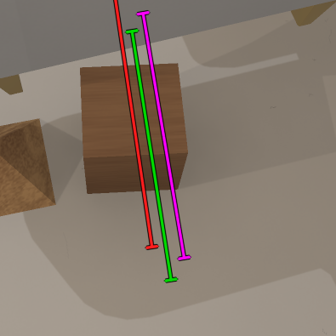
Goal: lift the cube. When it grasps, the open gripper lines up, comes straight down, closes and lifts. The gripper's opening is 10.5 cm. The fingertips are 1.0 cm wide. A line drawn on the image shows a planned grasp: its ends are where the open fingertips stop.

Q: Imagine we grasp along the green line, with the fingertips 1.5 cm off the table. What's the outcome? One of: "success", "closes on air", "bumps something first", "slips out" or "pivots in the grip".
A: success
